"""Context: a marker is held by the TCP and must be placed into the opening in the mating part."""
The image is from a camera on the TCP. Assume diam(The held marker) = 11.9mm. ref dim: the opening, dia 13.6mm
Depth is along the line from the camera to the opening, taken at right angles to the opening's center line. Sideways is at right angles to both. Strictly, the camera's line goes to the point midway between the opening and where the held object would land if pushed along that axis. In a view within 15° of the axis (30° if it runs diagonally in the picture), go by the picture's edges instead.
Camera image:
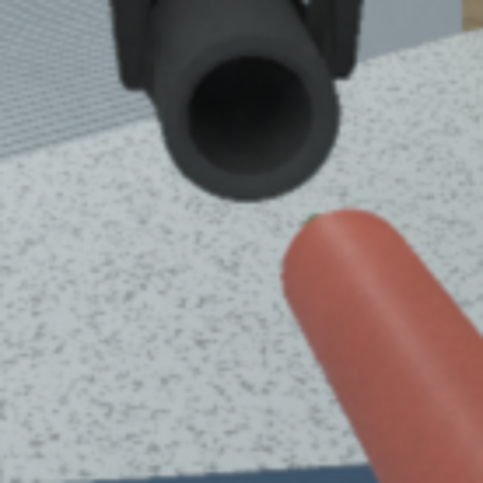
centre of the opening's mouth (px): (251, 119)
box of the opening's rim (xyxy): [188, 59, 314, 178]
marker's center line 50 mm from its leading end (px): (458, 444)
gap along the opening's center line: 0.015 m
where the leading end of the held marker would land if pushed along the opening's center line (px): (286, 159)
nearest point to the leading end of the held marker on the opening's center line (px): (272, 175)
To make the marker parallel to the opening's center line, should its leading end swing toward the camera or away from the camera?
toward
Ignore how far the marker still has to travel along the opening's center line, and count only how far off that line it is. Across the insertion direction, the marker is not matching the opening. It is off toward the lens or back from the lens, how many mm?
Back from the lens, 6 mm.
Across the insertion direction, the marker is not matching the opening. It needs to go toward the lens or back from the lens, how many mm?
Toward the lens, 6 mm.
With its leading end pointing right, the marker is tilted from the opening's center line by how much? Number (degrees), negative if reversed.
-4
